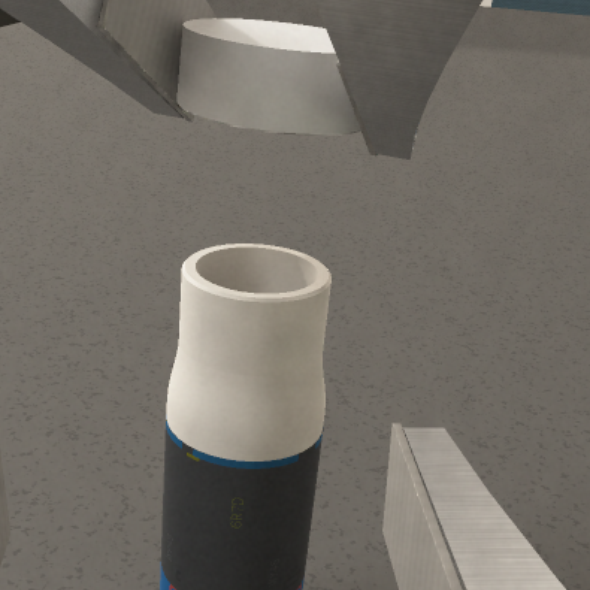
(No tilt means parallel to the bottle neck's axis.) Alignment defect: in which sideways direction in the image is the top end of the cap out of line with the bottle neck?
Right

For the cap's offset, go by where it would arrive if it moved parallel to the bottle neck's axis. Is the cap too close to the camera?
No.

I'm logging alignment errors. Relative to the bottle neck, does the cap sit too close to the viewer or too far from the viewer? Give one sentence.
It sits too far from the viewer.

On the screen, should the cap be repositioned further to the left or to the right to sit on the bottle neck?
It should be repositioned further to the left.
